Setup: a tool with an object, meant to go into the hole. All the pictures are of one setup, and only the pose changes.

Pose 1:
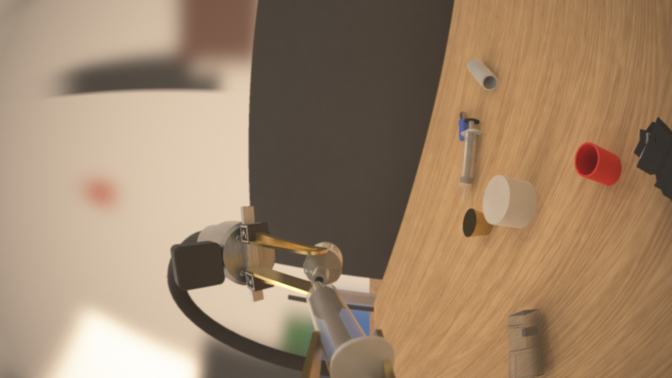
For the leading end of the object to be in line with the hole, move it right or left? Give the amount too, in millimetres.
Right, 0.4 mm
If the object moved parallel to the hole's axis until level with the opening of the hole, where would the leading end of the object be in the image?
(319, 279)

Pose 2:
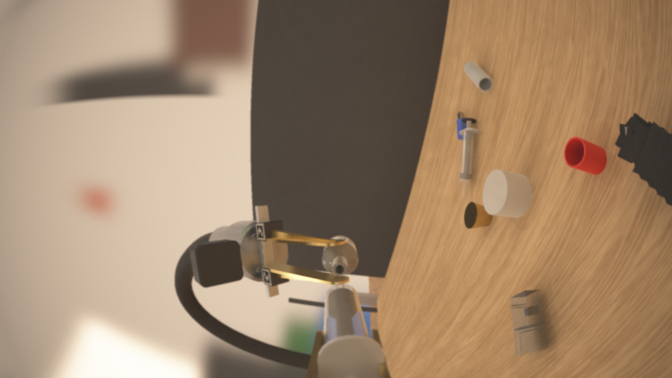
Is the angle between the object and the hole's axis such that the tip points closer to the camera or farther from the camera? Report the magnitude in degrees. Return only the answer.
0 deg
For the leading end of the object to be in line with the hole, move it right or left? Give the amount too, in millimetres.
Left, 0.3 mm
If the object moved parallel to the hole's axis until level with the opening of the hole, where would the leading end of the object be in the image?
(340, 273)

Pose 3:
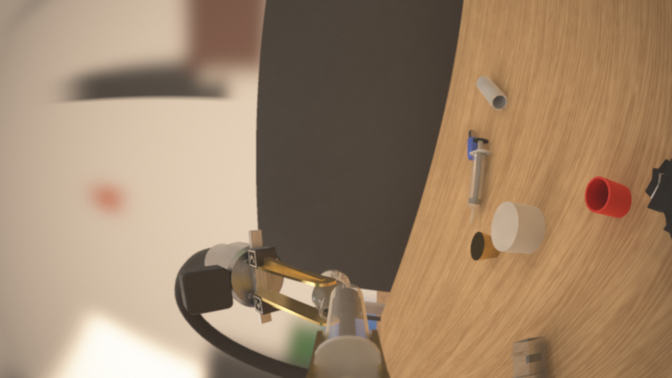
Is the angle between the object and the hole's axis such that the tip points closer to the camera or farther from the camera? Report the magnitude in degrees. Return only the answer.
Closer, 1 deg
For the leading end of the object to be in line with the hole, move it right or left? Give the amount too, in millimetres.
Left, 8.7 mm
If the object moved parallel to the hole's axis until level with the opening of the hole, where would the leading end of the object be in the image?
(346, 283)

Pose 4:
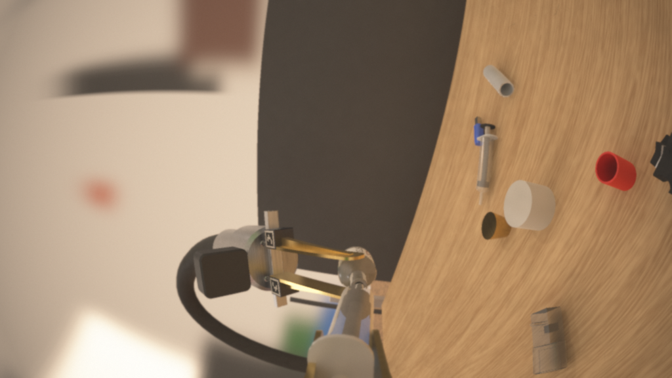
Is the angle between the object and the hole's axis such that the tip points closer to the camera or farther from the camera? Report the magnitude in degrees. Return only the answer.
Farther, 1 deg
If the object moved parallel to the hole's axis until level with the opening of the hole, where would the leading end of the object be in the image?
(358, 281)

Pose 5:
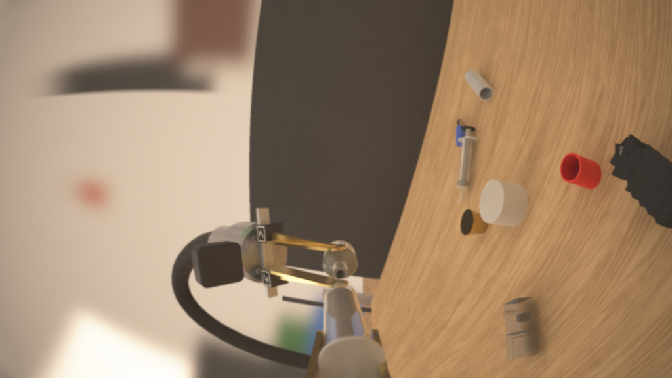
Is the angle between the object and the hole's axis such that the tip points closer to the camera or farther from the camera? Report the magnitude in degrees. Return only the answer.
0 deg
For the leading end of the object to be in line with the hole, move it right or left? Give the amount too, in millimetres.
Right, 1.1 mm
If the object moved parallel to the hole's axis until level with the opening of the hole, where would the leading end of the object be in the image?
(338, 270)

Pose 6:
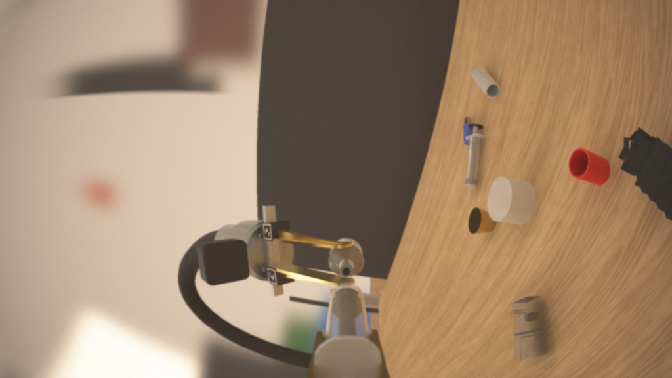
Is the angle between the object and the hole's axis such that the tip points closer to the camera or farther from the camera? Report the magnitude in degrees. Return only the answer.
0 deg
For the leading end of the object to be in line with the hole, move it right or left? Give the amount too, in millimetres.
0.0 mm
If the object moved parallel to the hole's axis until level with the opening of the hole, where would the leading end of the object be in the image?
(346, 271)

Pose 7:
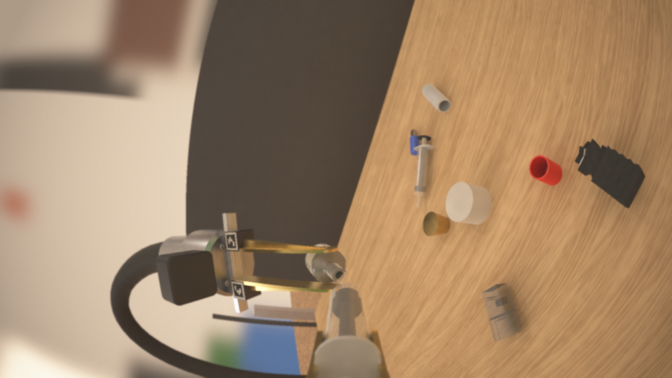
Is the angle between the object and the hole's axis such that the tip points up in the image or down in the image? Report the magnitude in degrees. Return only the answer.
Up, 3 deg
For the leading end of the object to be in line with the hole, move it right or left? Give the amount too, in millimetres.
Right, 2.6 mm
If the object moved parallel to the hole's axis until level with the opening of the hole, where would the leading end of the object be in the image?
(335, 276)

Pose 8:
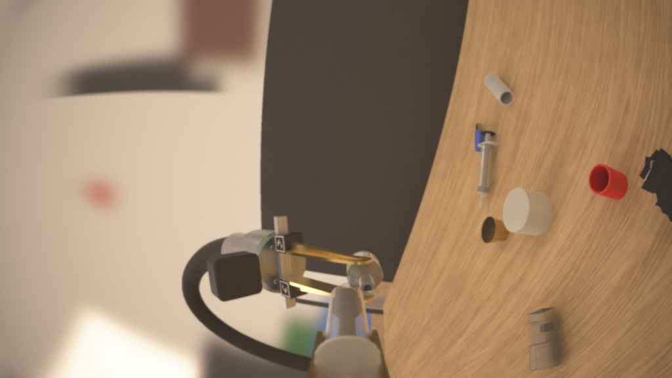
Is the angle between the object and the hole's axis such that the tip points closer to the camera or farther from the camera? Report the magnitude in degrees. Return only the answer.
0 deg
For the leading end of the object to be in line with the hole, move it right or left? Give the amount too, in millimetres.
Right, 12.4 mm
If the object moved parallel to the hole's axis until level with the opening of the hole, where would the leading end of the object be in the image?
(346, 275)
